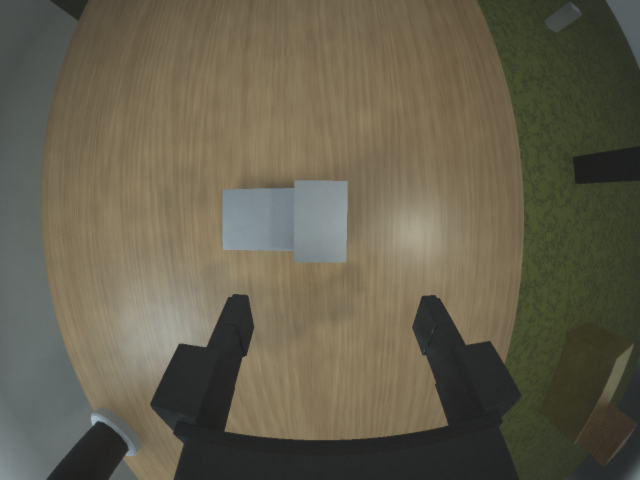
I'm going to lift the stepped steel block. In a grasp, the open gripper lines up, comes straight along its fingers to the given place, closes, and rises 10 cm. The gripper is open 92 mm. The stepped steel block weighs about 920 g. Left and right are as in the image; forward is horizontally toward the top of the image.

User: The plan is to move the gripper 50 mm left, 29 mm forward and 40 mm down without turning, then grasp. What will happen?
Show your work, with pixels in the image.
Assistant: Open fingertips: [197, 248] and [326, 251]
Their height above the table: 29 mm
Way in: a finger hits the stepped steel block at [328, 262].
Answer: A finger hits the stepped steel block on the way in.

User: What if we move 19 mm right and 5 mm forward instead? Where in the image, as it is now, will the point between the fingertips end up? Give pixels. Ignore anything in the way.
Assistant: [371, 304]

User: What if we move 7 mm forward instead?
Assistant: [336, 302]

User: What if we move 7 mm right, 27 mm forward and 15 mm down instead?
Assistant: [347, 261]

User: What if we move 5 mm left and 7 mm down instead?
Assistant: [326, 310]

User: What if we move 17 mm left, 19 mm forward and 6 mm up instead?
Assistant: [302, 283]

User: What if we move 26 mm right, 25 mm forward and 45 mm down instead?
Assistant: [368, 256]

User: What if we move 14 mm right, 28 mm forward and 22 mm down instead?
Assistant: [356, 257]
